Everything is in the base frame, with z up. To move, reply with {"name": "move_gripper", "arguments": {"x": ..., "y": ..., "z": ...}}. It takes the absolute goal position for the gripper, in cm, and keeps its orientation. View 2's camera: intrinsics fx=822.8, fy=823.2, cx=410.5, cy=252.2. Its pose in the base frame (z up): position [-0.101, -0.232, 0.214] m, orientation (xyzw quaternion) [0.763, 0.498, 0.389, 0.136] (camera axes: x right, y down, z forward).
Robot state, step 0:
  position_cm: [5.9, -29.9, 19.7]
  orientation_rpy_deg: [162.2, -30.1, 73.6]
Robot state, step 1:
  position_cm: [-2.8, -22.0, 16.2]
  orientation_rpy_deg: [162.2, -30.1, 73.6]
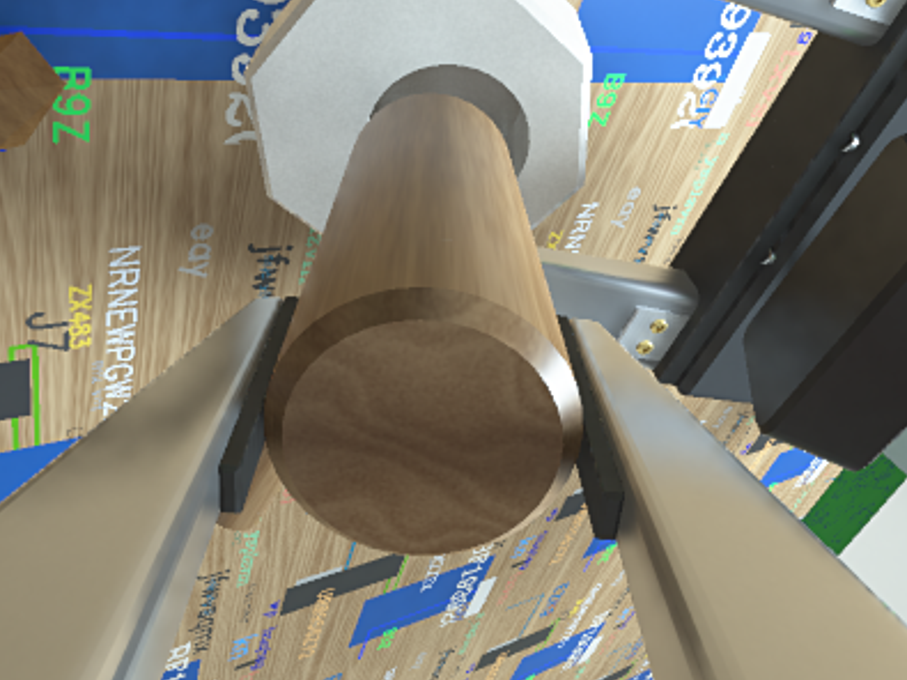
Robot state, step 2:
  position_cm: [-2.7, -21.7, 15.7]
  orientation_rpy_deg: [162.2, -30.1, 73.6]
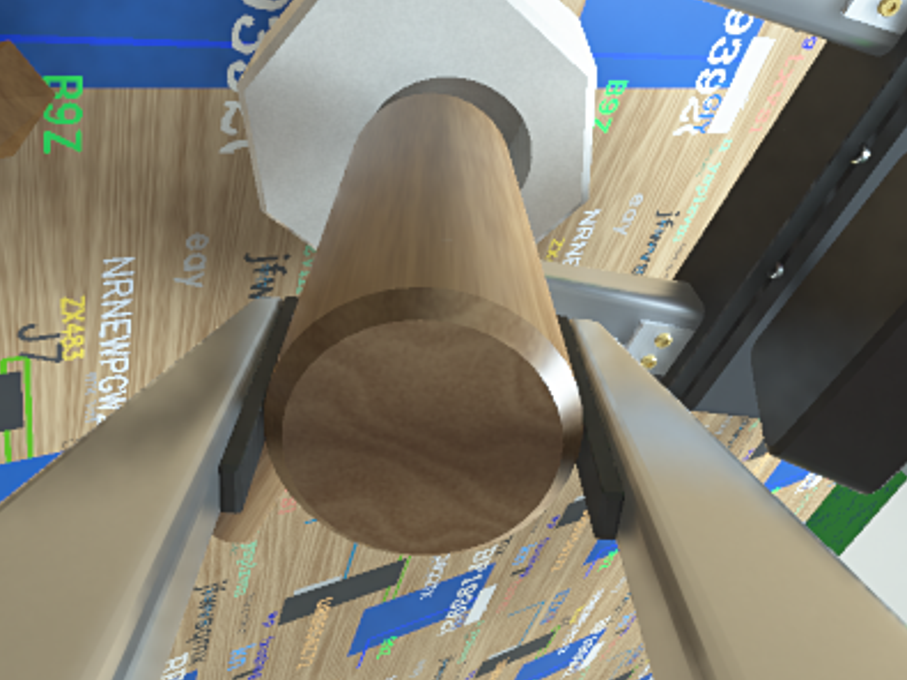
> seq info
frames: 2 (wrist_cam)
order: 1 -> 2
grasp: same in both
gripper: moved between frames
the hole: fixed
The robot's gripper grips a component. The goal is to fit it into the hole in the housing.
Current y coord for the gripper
-21.7
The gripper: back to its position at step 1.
{"name": "move_gripper", "arguments": {"x": -2.8, "y": -22.0, "z": 16.2}}
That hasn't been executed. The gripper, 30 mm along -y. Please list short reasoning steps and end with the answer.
Now at [-2.7, -21.7, 15.7]
Move by [0.0, -3.0, 0.0]
x: -2.7 + 0.0 = -2.7
y: -21.7 - 3.0 = -24.7
z: 15.7 + 0.0 = 15.7
=> {"name": "move_gripper", "arguments": {"x": -2.7, "y": -24.7, "z": 15.7}}
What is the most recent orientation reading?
[162.2, -30.1, 73.6]
